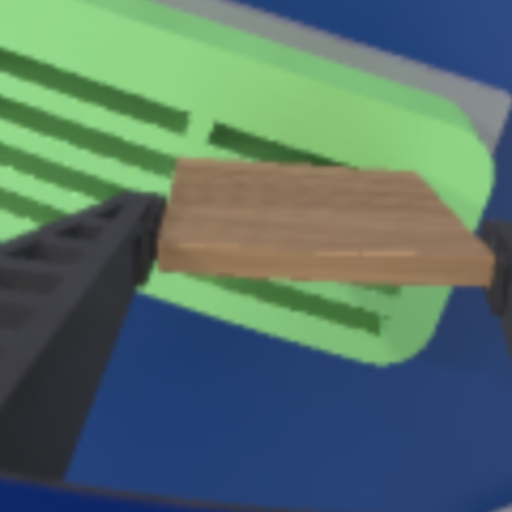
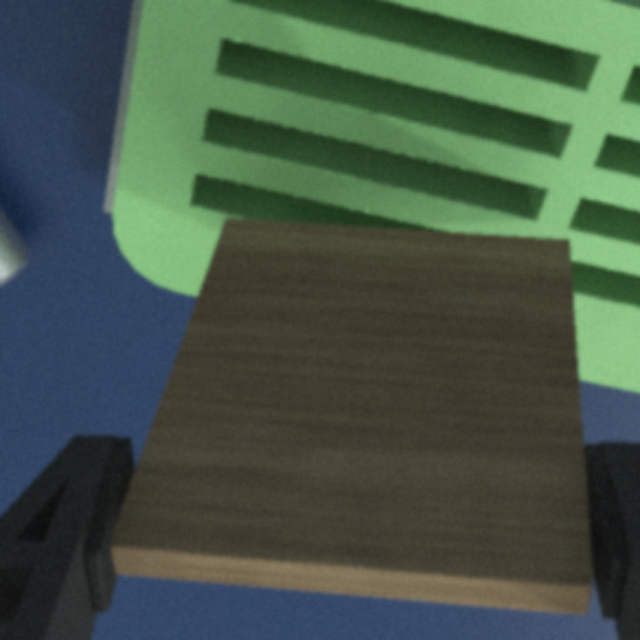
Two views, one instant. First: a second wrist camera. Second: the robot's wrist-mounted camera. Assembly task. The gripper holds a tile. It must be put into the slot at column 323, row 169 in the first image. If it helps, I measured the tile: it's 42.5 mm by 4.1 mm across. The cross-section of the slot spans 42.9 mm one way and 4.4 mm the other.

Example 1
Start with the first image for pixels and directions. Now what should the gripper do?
Swing the tile's tail end 6 degrees left and 5 degrees away from the camera, pivoting on its leading end. Roll it 14 degrees clockwise, as seen from its tail end. Shift the tile 4.6 mm right. Then guide it straight in.
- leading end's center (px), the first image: (297, 175)
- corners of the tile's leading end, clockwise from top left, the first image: (178, 156), (415, 170), (413, 192), (177, 178)
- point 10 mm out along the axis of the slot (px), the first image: (322, 186)
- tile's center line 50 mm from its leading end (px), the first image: (326, 258)
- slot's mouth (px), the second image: (359, 227)
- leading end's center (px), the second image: (395, 241)
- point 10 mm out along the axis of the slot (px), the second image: (358, 266)
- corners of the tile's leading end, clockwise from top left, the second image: (225, 217), (569, 238), (565, 265), (228, 244)
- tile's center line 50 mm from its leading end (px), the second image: (351, 549)
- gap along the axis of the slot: 3.9 mm
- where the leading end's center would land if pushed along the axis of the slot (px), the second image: (394, 226)
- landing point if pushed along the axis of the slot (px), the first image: (297, 168)
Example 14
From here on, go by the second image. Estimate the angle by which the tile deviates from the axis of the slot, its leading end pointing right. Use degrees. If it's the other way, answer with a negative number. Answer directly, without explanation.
6
